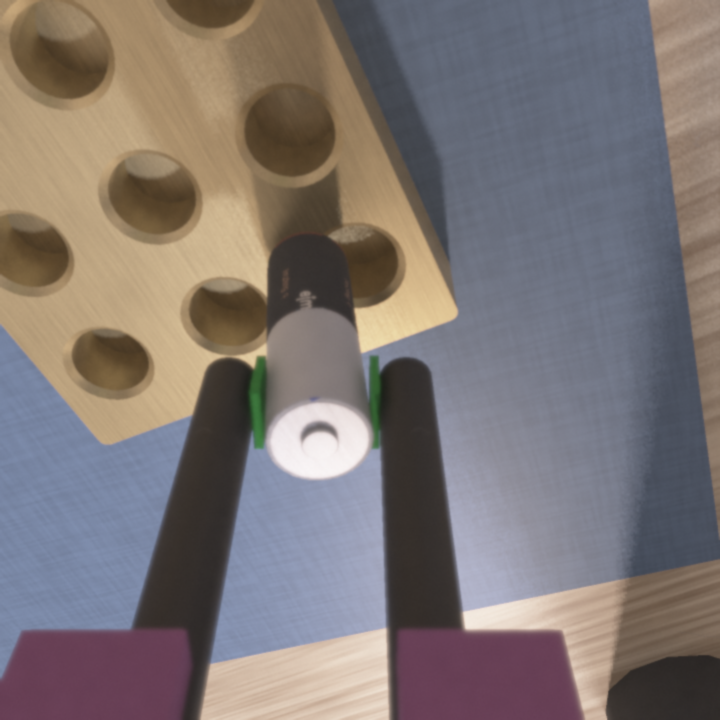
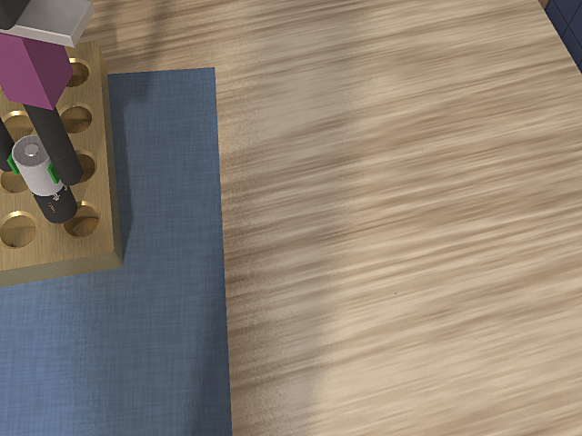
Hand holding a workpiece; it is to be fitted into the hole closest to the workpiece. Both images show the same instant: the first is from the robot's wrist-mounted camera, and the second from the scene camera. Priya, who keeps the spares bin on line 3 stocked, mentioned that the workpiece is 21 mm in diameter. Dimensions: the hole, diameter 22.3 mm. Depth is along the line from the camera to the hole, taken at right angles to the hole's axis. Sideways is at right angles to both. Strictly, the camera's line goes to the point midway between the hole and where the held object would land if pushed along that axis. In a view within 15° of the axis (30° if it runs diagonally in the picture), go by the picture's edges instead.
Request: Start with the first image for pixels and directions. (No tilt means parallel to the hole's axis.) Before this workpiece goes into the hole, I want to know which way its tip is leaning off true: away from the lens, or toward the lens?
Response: Away from the lens

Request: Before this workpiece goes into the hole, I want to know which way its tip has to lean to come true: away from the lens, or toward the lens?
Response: Toward the lens

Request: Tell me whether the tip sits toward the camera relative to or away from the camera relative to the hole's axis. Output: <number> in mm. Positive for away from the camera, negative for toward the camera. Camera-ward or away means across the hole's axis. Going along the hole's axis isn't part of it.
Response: -1.3

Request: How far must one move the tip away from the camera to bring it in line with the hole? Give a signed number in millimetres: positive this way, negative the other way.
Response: +1.3

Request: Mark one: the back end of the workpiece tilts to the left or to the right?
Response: right
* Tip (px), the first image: x=307, y=267
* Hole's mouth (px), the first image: x=356, y=266
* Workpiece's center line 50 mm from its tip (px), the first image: x=315, y=380
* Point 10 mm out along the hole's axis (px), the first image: x=356, y=286
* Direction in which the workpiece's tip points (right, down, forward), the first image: [-0.08, -0.57, 0.82]
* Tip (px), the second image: x=60, y=209
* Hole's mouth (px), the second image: x=80, y=219
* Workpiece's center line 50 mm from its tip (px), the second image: x=41, y=169
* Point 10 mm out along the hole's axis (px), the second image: x=75, y=212
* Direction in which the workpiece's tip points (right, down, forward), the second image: [-0.10, 0.43, 0.90]
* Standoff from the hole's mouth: 4.2 mm
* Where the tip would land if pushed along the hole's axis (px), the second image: x=62, y=212
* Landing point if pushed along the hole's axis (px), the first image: x=308, y=259
